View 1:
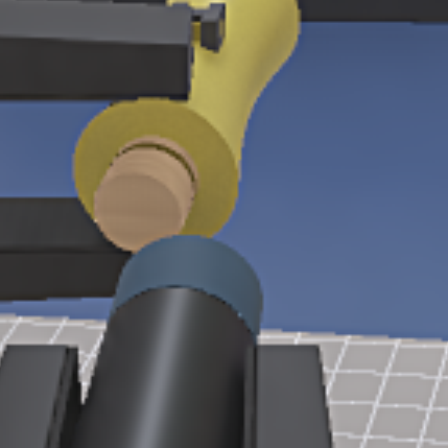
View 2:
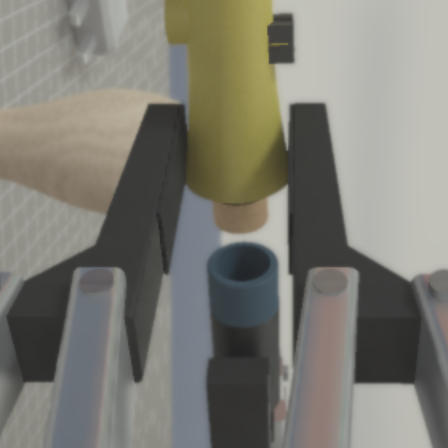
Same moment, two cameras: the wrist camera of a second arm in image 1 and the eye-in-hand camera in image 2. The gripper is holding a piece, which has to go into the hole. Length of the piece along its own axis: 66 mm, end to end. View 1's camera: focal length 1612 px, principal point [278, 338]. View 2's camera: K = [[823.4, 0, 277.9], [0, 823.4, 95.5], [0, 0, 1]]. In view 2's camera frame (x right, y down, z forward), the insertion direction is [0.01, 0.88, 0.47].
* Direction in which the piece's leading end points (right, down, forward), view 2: [0.04, 0.92, 0.40]
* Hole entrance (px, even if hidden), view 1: [190, 297]
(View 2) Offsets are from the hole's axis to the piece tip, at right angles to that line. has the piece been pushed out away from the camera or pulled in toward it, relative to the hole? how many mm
pulled in toward the camera, 8 mm
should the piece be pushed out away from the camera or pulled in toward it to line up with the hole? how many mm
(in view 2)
pushed out away from the camera, 8 mm
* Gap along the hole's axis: 1.7 cm
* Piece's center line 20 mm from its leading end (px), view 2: [235, 126]
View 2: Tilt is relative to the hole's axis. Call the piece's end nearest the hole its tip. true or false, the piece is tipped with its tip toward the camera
true
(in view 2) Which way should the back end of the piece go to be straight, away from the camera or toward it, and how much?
Toward the camera, 4.7 degrees.
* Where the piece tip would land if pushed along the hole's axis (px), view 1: [116, 288]
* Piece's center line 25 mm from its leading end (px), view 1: [180, 126]
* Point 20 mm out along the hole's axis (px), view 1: [209, 208]
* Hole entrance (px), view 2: [242, 262]
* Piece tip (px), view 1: [137, 213]
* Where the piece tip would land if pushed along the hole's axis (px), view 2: [244, 288]
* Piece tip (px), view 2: [241, 220]
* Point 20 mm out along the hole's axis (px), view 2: [239, 183]
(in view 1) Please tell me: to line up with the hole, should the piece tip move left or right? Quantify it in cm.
Right, 0.8 cm
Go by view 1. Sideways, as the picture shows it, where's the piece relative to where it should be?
Too far left
